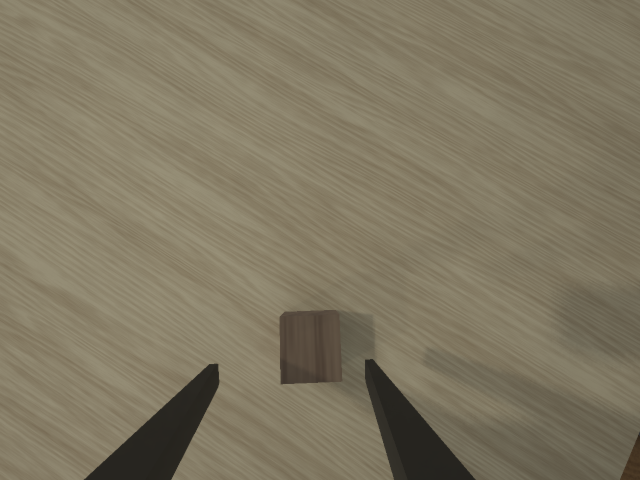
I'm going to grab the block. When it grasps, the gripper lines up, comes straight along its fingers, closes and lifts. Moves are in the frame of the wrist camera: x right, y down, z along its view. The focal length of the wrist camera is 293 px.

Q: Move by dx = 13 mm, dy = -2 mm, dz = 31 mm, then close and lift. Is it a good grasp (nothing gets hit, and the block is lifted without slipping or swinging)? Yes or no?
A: Yes

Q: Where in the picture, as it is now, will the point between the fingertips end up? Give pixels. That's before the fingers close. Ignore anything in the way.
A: (323, 340)

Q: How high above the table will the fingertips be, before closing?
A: 17 mm
